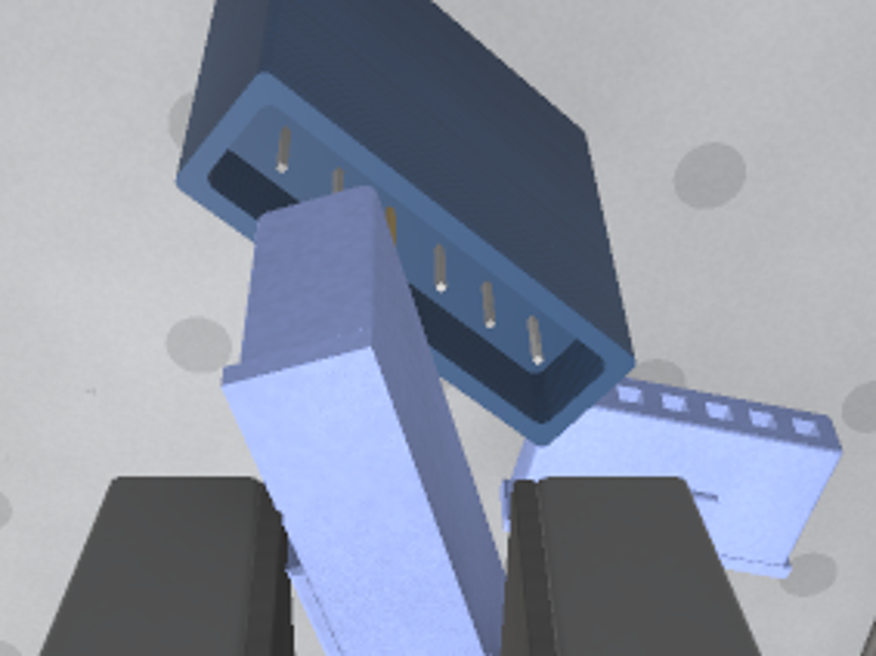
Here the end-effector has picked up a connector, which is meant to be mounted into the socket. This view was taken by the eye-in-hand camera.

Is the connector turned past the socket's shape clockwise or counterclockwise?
clockwise

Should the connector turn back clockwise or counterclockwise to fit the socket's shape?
counterclockwise

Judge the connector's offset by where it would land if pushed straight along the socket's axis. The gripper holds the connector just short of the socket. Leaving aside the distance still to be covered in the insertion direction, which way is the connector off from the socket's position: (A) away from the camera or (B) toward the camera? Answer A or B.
B

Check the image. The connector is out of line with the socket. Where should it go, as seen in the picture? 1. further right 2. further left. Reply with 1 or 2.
1

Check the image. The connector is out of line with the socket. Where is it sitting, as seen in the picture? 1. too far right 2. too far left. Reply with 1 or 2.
2
